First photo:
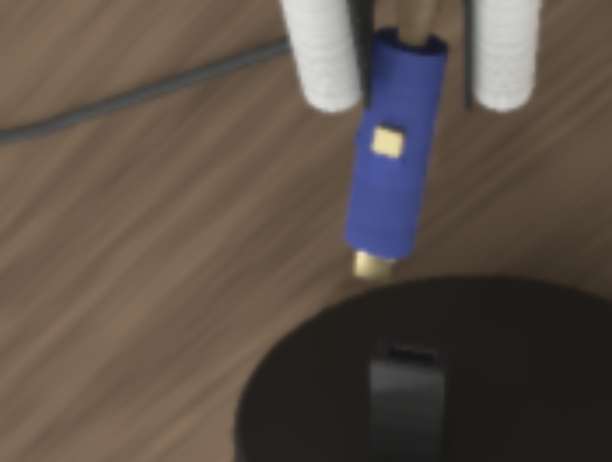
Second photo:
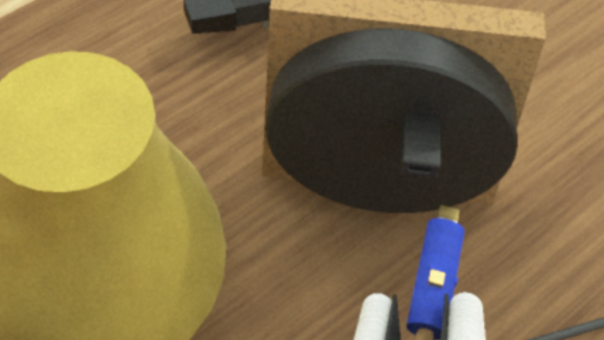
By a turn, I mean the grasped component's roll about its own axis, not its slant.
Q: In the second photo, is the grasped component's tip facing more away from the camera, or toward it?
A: Away
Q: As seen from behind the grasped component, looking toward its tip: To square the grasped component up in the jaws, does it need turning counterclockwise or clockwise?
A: Counterclockwise
